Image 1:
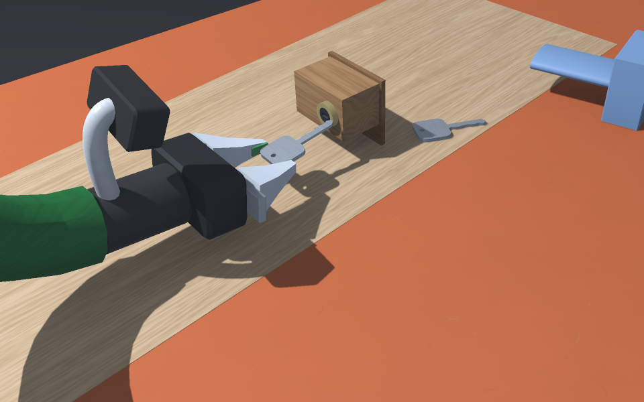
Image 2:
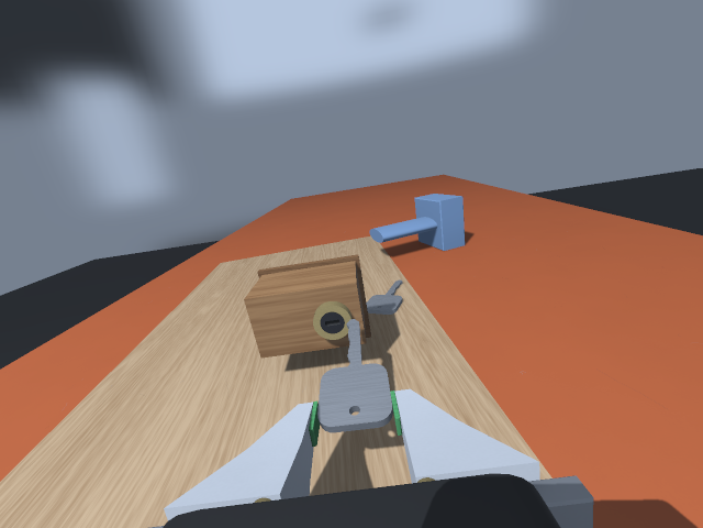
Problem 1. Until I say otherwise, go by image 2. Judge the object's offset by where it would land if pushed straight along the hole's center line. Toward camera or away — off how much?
2 mm toward the camera.

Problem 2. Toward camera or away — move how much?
2 mm away from the camera.

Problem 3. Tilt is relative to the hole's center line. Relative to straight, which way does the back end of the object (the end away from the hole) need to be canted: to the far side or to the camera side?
Camera side

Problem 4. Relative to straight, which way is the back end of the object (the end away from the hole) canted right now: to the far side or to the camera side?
Far side

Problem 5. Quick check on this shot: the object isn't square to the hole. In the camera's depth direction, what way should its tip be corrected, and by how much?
Away from the camera, 8°

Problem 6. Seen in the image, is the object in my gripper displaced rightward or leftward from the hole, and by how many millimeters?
Rightward, 11 mm
